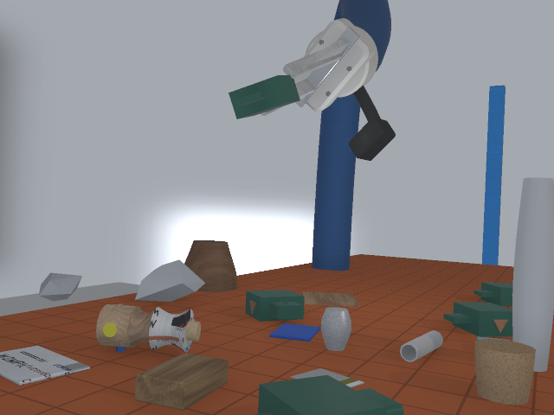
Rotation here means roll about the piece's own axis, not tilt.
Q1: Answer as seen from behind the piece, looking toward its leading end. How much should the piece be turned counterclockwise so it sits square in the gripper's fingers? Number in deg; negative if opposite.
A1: -30
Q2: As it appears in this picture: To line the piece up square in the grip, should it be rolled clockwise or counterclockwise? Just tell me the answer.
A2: Counterclockwise
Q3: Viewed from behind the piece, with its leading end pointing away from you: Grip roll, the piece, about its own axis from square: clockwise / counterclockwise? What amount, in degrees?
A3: Counterclockwise, 30 deg
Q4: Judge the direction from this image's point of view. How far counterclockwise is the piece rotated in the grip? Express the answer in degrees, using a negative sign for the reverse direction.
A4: -30
